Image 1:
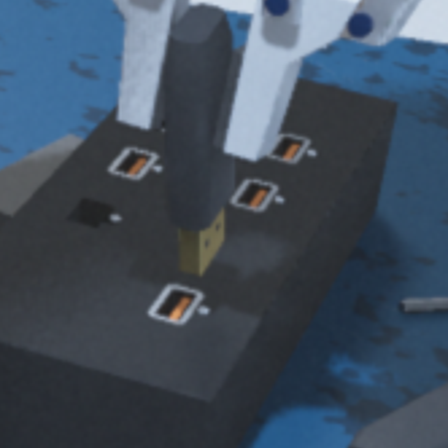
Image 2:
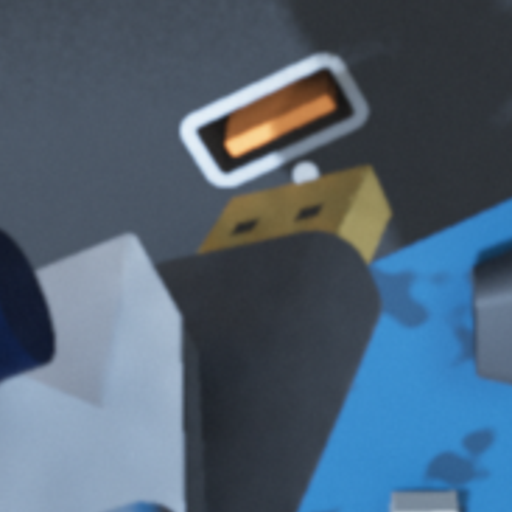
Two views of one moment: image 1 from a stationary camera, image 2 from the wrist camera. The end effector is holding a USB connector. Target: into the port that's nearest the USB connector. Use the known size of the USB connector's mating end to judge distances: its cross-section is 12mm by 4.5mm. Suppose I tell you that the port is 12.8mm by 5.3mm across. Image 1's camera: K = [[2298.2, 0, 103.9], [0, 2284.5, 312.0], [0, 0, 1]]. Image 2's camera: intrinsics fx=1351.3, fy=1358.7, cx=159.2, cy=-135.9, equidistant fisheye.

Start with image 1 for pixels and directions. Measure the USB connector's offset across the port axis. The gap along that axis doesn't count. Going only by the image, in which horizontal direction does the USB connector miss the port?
Rightward

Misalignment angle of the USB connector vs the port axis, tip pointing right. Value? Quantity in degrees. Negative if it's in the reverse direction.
8

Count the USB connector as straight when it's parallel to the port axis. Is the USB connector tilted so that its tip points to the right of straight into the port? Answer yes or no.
yes

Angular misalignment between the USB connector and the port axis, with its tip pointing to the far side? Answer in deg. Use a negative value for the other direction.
13

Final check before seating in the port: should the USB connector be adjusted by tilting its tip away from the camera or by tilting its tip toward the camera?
It should be adjusted by tilting its tip 13° toward the camera.

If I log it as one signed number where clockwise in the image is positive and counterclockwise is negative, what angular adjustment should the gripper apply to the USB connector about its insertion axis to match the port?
-5°

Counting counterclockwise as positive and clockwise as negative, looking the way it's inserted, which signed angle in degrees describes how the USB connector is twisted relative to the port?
-5°

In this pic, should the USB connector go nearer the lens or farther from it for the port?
Nearer
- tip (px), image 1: (202, 255)
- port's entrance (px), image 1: (176, 304)
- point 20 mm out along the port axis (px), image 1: (191, 211)
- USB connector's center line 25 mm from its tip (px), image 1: (200, 149)
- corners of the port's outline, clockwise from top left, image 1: (172, 287), (198, 294), (179, 321), (153, 314)
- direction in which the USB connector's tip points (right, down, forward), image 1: [0.04, 0.77, 0.64]
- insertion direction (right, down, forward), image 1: [-0.13, 0.87, 0.47]
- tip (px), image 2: (310, 205)
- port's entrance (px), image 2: (274, 121)
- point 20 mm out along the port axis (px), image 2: (263, 252)
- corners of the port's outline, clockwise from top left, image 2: (191, 128), (328, 62), (358, 114), (222, 177)
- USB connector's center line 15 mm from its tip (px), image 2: (248, 319)
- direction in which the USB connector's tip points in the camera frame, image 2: [0.37, -0.30, 0.88]
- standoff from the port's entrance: 11 mm
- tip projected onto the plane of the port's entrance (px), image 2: (311, 140)
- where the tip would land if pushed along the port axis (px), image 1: (193, 304)

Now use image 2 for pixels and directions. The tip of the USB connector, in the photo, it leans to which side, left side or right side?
right

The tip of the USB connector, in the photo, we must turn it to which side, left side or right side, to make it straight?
left
